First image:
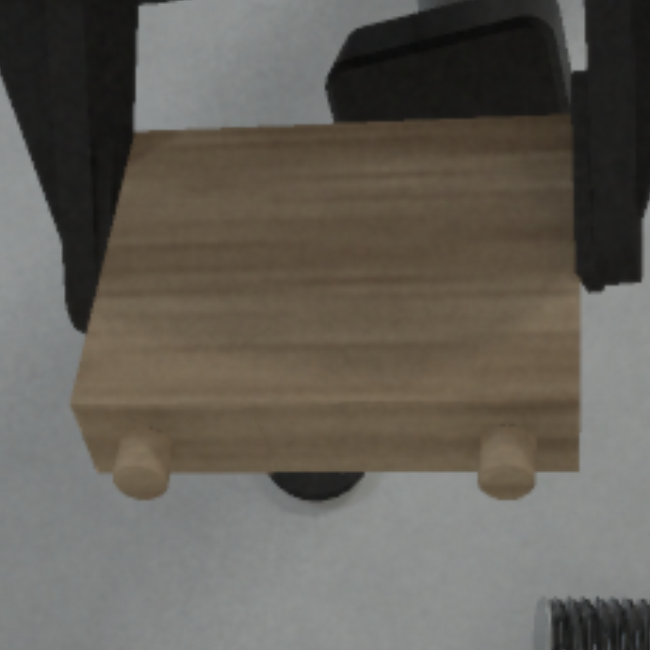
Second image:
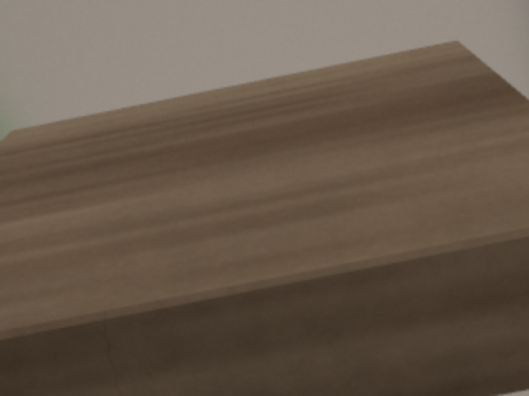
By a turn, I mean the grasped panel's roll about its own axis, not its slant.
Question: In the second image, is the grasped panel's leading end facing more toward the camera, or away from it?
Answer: away
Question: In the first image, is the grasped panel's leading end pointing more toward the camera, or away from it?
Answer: toward
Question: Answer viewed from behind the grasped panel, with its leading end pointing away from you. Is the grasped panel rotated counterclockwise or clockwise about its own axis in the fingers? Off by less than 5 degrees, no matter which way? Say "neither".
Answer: counterclockwise
